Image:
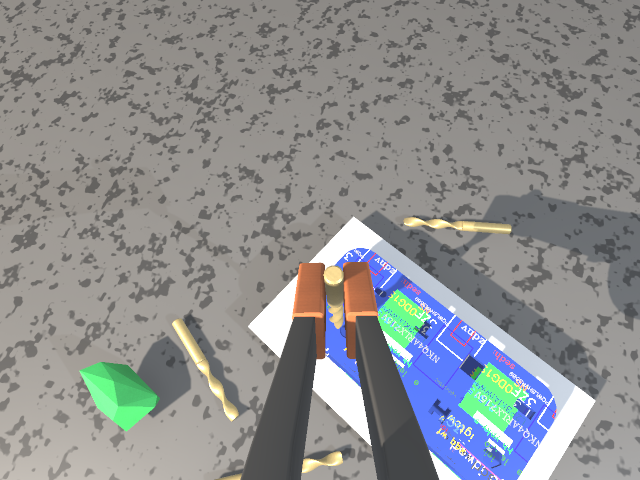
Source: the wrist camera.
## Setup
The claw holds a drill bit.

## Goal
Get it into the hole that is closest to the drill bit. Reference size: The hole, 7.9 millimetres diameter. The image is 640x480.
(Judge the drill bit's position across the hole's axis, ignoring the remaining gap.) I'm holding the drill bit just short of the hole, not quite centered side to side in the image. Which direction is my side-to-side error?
Leftward.
